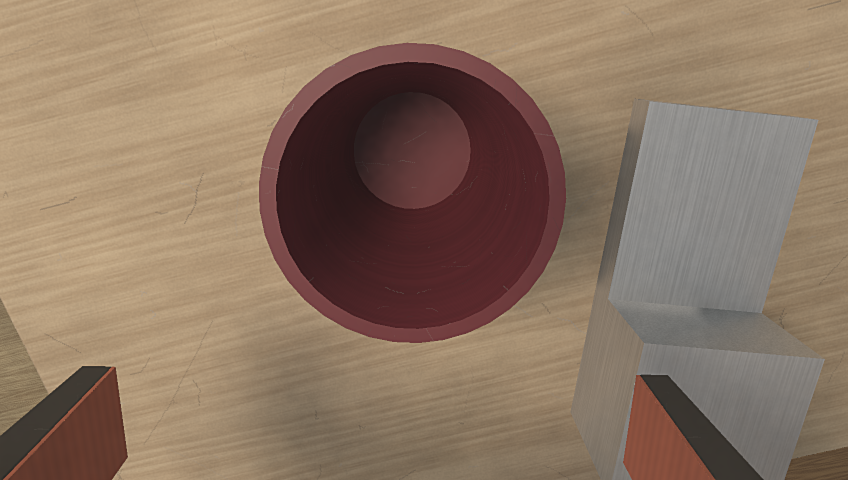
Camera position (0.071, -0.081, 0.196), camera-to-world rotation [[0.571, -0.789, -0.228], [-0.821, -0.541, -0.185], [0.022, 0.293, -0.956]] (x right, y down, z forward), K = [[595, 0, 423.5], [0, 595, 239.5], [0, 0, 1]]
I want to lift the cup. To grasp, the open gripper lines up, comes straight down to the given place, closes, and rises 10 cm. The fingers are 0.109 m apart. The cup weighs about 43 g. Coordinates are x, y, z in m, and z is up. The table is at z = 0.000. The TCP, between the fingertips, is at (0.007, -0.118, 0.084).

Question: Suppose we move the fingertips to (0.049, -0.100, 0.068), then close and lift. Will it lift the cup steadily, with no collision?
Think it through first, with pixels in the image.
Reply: Open fingertips: (171, 191) and (669, 203)
Their height above the table: 0.068 m
Way in: clear.
The fingers overlap it by 0.007 m from their tips.
Width at the pads: 0.063 m
Once gripped, the pads press on it head-on.
Weight: about 43 g
Center of mass: (412, 170), 0.003 m horizontally from the middle of where it's gripped
The pads can hold that.
Answer: Yes.
